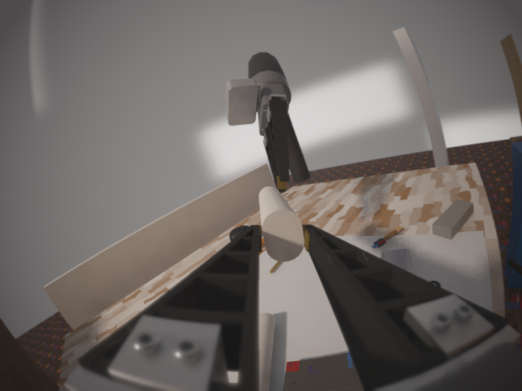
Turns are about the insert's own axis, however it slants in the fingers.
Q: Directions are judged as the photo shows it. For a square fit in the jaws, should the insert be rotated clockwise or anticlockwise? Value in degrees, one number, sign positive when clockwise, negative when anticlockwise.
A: 11

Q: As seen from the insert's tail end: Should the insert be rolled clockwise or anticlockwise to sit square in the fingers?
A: Clockwise

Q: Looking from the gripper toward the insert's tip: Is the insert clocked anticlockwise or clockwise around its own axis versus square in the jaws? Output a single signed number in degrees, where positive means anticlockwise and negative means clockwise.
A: 11

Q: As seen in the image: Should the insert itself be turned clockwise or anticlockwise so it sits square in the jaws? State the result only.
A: Clockwise
